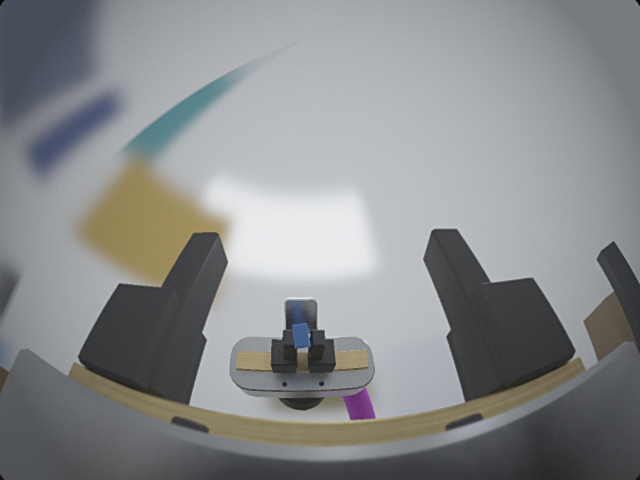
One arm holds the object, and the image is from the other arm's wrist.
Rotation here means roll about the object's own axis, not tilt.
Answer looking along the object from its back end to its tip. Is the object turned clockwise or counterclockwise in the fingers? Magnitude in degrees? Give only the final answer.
8° clockwise
